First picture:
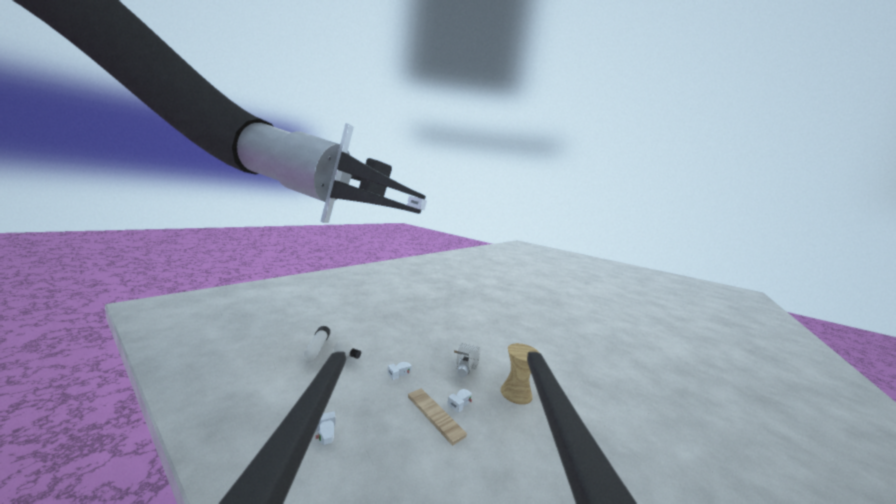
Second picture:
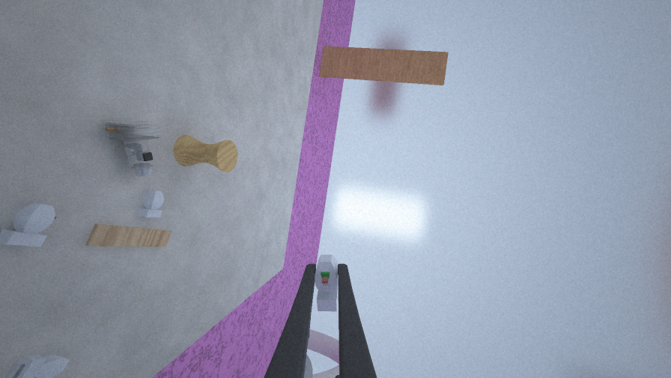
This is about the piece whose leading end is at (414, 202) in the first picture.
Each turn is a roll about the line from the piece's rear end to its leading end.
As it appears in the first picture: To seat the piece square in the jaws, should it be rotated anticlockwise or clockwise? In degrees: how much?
4 degrees clockwise
